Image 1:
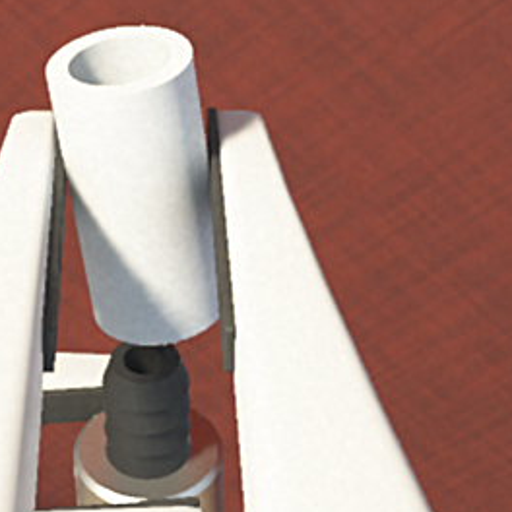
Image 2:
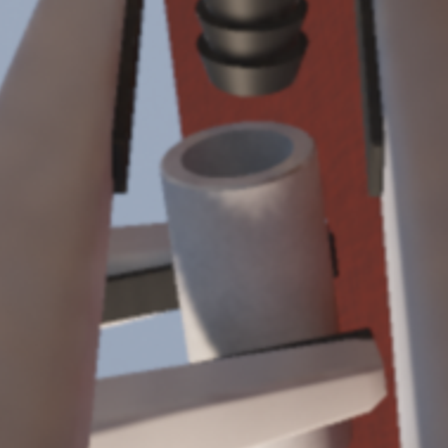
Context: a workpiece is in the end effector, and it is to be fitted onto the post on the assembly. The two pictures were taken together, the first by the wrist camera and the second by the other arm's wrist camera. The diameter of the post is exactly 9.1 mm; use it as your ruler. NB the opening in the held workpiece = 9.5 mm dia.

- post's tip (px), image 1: [144, 359]
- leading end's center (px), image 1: [161, 305]
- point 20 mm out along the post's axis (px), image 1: [139, 203]
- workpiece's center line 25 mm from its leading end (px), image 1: [122, 82]
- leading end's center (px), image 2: [237, 153]
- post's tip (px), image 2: [252, 75]
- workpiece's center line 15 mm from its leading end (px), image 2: [260, 313]
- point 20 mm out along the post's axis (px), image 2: [255, 284]
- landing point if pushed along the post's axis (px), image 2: [235, 66]
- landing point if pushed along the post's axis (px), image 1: [163, 366]
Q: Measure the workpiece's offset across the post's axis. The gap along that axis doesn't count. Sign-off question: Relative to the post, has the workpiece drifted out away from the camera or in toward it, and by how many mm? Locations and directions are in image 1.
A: In toward the camera, 1.1 mm
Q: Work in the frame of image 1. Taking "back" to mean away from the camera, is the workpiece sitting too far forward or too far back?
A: too far forward
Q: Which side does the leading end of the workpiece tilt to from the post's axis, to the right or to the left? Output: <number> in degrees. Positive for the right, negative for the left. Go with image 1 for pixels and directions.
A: 7
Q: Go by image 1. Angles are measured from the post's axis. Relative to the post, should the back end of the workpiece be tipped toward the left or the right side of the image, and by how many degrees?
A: Toward the right side, 7 degrees
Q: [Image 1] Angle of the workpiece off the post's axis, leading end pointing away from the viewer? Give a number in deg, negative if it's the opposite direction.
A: -6
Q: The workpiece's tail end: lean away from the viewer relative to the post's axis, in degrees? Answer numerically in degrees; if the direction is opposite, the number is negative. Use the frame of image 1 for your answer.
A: 6
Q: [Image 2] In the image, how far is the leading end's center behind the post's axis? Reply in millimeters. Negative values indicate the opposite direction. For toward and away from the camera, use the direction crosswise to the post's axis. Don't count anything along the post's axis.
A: 1.6
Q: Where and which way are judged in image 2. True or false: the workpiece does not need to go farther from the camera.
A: True
